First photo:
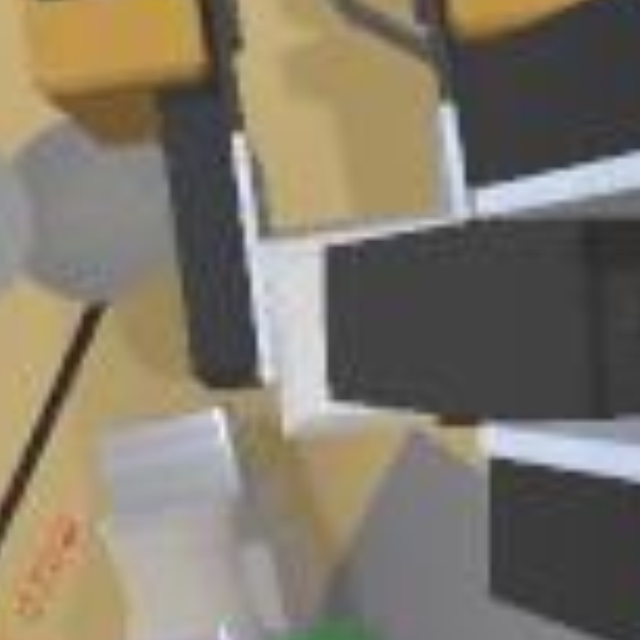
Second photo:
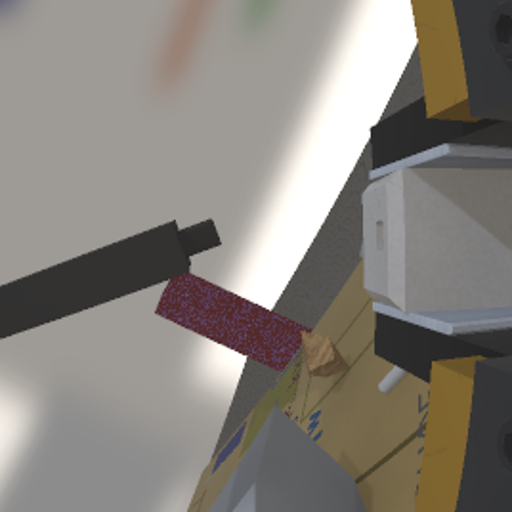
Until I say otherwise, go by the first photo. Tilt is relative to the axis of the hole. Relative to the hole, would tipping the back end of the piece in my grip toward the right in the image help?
No

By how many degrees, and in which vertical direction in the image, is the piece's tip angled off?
7° down

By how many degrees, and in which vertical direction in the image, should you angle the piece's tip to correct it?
7° up

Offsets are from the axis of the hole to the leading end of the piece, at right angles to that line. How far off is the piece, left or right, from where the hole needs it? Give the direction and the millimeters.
1.1 mm left
